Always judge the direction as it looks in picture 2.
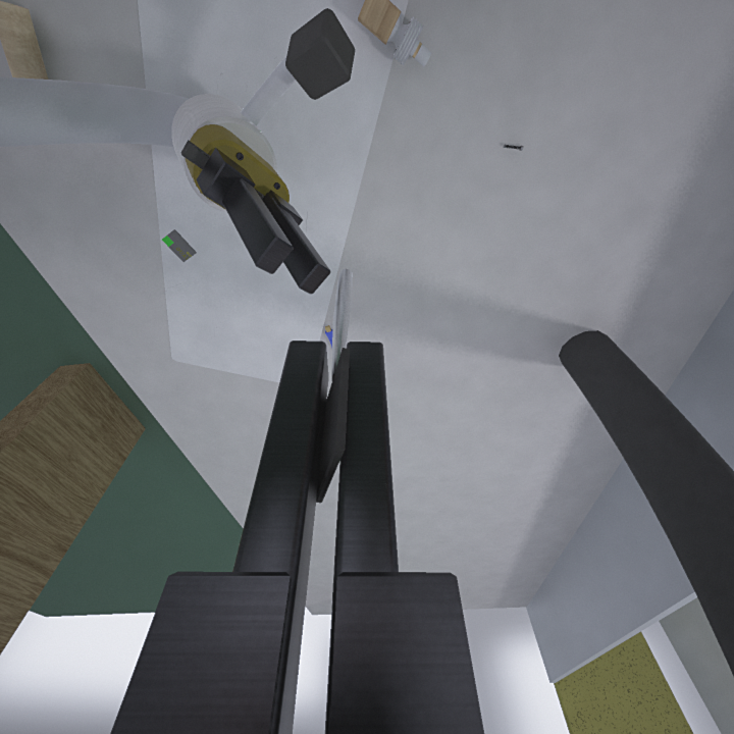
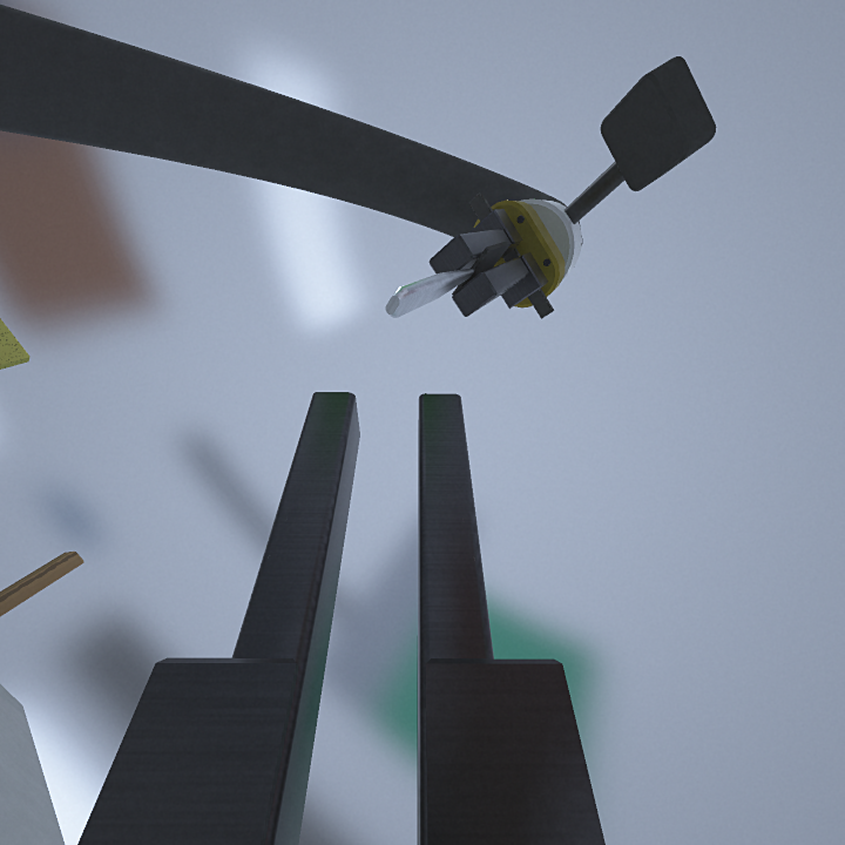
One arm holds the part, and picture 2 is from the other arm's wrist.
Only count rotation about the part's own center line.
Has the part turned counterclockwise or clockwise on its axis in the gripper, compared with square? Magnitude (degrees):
14° counterclockwise
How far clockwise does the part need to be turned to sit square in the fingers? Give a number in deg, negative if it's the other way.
14
